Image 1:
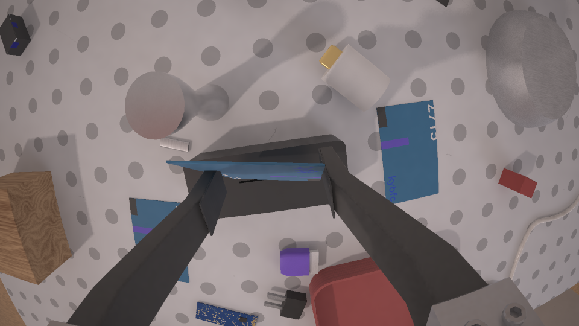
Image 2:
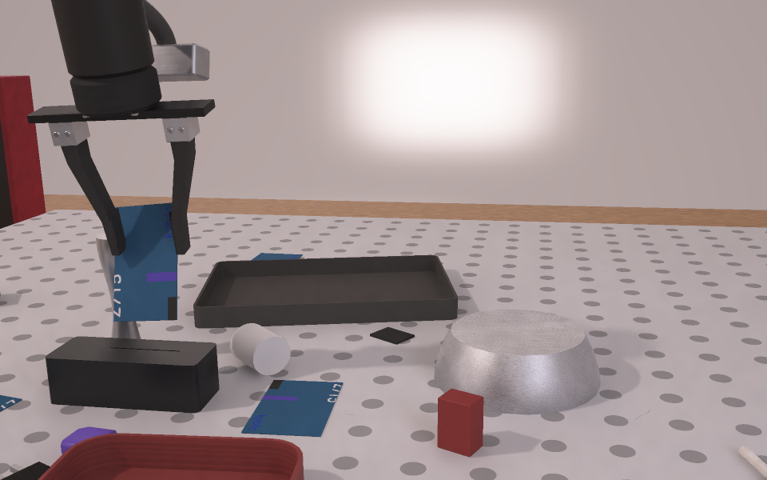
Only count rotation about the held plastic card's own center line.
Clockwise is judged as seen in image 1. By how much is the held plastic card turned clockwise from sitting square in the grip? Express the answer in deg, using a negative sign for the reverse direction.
11

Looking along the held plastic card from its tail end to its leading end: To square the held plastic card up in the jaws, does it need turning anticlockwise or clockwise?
anticlockwise

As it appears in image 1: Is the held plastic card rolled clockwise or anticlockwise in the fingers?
clockwise
